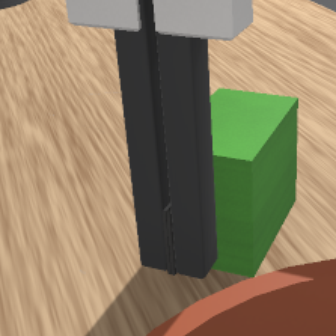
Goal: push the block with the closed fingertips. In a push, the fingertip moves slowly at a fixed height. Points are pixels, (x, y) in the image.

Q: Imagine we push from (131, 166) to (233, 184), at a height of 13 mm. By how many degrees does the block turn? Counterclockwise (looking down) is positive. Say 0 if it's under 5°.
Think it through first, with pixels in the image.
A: In the image, it goes mostly right.
The center of mass is at (235, 176). Projected to the push's height, it's at (235, 197).
The push's line passes above the center of mass.
Pushing right, above the center of mass, turns it clockwise.
Answer: -22
